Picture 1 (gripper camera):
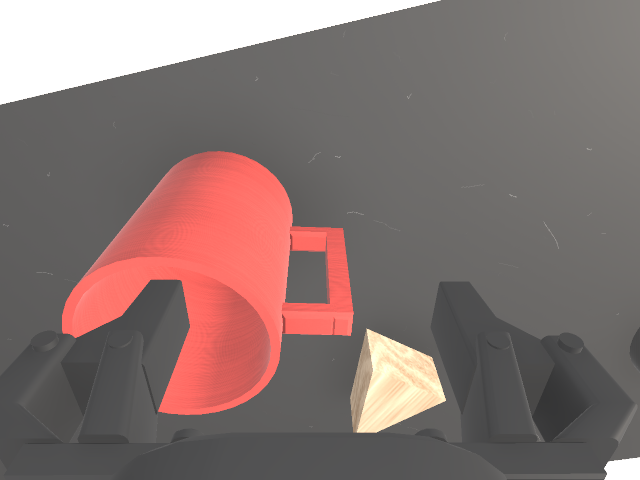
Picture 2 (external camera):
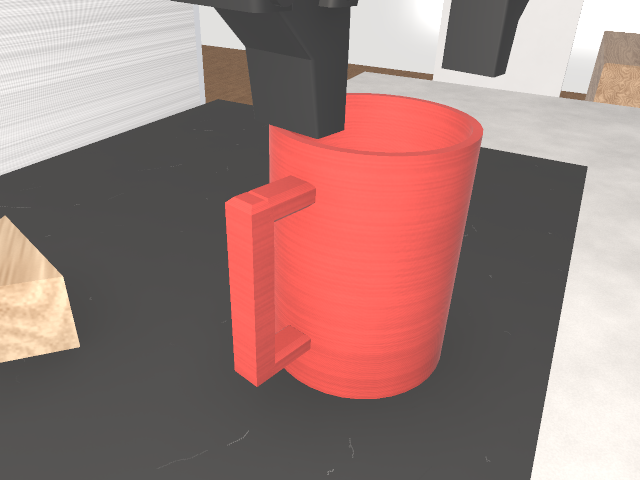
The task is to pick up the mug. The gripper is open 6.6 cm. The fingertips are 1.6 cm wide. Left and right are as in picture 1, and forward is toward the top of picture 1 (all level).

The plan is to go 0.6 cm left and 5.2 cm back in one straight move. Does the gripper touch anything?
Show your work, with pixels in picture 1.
Path of the gripper's tip: [311, 305] to [294, 429]
Height above the table: 12.7 cm to 12.7 cm
Nothing is in the way.
Answer: No.
